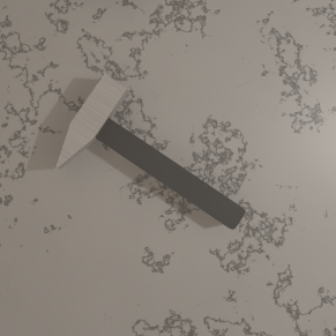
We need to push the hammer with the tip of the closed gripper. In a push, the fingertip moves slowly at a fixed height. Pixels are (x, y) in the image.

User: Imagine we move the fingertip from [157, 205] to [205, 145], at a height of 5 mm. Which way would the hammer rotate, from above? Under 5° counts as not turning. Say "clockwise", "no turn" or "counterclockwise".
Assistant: counterclockwise
